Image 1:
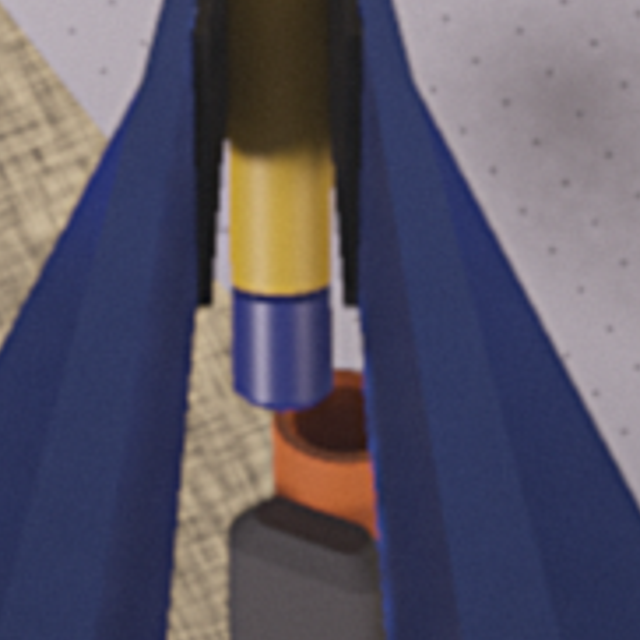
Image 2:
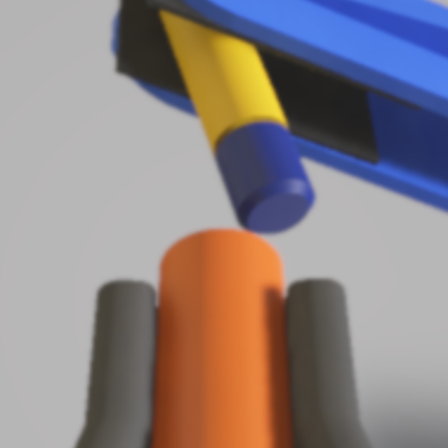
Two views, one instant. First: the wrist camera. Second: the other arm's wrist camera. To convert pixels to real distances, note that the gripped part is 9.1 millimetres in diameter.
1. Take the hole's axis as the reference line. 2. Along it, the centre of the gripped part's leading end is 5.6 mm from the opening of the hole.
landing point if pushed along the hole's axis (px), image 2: (281, 251)
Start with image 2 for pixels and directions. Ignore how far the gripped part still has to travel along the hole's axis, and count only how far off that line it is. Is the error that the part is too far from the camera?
No
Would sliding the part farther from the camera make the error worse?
No
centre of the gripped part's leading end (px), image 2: (278, 214)
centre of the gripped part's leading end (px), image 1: (282, 395)
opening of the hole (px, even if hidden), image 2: (221, 272)
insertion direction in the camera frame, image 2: [0.02, 0.75, -0.66]
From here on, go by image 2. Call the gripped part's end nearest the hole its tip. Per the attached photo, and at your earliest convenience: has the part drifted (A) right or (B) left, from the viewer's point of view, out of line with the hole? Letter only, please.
A
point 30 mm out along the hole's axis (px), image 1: (349, 126)
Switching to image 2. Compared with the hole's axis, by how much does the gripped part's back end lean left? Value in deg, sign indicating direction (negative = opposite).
15
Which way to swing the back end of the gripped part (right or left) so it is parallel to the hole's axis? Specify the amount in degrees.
right, 15°
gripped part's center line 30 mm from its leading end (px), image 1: (278, 57)
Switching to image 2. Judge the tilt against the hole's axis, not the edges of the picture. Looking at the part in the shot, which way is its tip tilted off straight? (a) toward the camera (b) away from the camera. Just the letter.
b
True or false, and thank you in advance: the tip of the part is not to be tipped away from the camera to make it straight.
True
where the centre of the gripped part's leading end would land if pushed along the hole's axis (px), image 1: (282, 446)
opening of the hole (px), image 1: (343, 413)
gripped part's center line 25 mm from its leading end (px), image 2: (216, 56)
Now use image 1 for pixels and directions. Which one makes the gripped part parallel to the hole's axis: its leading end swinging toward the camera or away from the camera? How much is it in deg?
away, 18°
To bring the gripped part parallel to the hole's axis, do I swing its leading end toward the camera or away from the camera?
away
